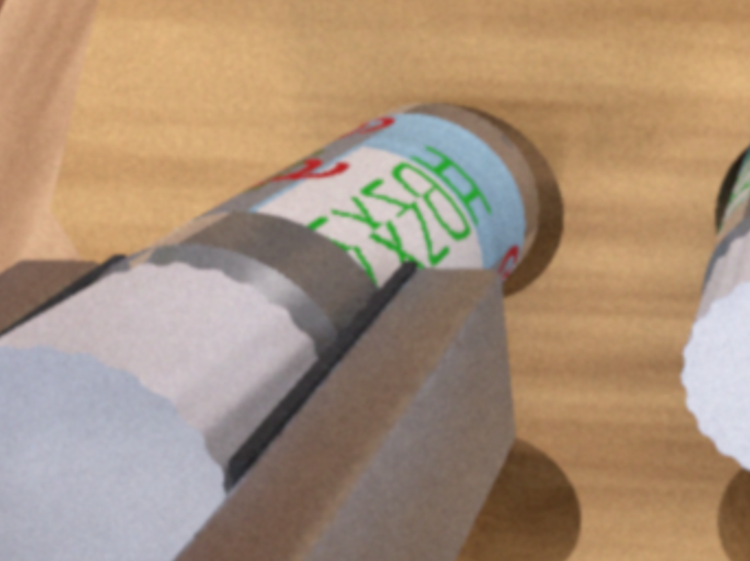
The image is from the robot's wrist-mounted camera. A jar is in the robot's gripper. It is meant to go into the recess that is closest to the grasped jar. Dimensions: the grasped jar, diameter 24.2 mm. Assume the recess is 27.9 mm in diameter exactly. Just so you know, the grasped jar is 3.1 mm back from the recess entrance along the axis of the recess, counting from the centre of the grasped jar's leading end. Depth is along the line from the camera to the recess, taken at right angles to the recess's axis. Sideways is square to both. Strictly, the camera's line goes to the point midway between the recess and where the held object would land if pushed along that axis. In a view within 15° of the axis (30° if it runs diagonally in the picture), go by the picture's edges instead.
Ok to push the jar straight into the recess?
No. Tilt the jar's tail end 3° down in the image, pivoting on its leading end. Shift the jar 1.7 mm down in the image and 3.1 mm away from the camera. Then slide it straight in.
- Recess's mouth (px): (454, 207)
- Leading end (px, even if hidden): (448, 192)
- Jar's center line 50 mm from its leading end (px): (120, 453)
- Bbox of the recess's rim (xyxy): [343, 103, 563, 303]
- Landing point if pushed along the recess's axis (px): (459, 182)
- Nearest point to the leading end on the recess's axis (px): (443, 217)
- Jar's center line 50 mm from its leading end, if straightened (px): (158, 473)
